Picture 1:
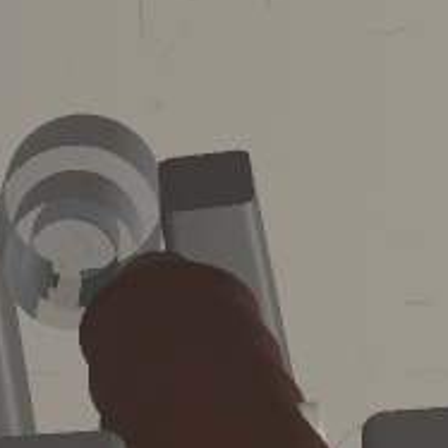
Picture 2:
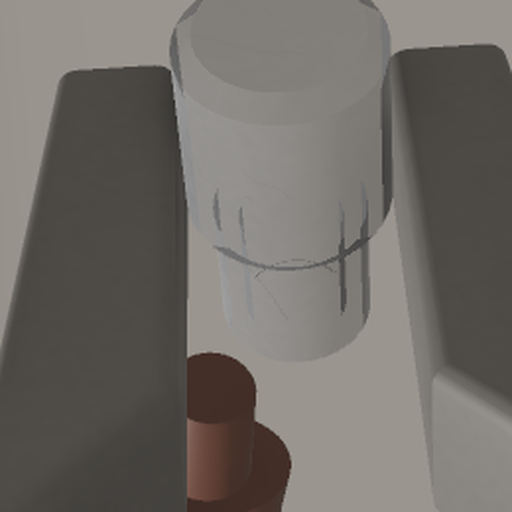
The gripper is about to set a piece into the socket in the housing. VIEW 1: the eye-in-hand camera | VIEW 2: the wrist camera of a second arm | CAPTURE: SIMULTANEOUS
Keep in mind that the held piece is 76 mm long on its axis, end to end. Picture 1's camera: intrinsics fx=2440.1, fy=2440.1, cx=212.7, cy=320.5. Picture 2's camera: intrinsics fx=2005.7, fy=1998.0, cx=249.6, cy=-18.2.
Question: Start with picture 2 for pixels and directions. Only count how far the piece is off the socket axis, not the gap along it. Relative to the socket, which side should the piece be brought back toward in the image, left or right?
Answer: Right
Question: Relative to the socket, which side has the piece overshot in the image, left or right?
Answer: Left
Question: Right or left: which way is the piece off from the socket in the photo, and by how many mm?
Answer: Left, 6.0 mm
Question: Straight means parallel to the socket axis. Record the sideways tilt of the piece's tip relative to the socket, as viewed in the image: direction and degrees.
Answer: Right, 6°
